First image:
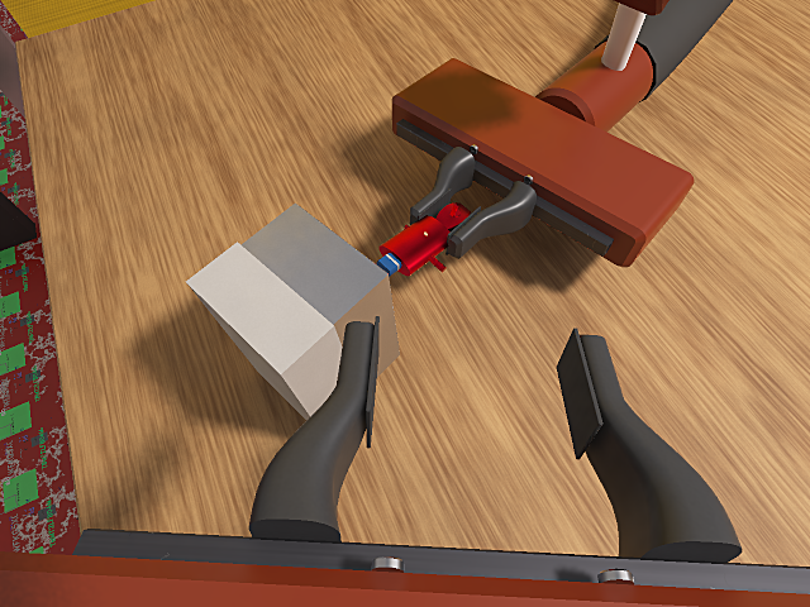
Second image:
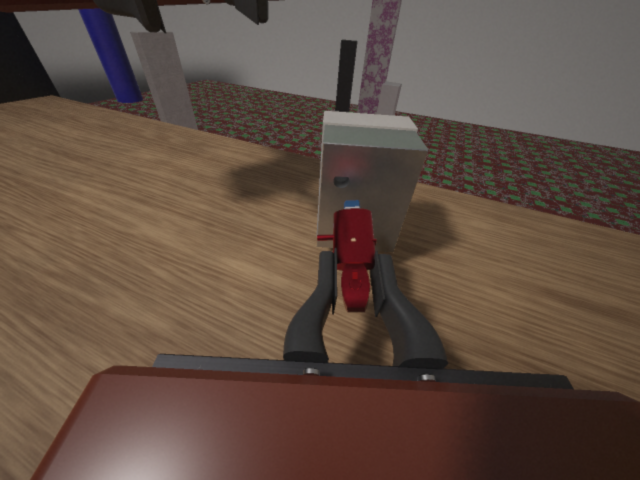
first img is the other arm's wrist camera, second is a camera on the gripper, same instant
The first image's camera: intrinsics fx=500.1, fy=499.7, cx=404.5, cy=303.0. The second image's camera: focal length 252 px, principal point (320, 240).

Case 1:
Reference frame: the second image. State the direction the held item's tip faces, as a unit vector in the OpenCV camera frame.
[0.04, -0.81, 0.58]
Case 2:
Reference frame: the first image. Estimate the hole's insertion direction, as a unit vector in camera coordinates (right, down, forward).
[-0.68, 0.65, -0.34]
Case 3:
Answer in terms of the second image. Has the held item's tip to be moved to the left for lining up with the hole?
yes
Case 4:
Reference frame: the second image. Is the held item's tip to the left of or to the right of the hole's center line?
right
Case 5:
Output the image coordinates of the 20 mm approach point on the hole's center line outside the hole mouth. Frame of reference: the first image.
(405, 255)
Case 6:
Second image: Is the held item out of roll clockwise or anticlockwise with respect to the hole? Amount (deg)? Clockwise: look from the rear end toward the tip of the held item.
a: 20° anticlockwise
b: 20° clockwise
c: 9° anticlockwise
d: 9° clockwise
c
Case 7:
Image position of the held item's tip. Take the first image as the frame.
(383, 268)
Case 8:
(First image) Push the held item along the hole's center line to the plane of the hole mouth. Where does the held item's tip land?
(364, 285)
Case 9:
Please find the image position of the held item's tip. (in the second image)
(351, 203)
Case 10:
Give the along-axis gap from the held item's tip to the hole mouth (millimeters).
12
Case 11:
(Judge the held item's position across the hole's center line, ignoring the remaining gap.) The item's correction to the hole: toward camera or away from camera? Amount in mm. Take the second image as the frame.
Toward camera, 8 mm.
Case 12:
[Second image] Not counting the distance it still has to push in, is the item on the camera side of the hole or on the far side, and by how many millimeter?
On the far side, 8 mm.
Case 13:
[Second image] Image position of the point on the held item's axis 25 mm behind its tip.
(353, 241)
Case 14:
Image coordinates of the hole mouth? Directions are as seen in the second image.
(341, 181)
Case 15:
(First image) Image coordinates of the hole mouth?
(373, 285)
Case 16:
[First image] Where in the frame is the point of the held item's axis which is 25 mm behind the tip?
(419, 242)
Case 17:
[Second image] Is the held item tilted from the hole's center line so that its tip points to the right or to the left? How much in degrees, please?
1° right
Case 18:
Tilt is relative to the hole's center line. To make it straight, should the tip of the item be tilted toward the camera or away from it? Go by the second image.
The tip should be tilted 13° away from the camera.
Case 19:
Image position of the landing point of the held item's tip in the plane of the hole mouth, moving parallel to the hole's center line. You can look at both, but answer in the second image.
(351, 192)
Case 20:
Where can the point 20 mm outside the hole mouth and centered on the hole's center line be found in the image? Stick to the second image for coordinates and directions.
(341, 200)
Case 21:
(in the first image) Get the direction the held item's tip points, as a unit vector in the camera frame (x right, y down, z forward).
[-0.66, 0.53, -0.53]
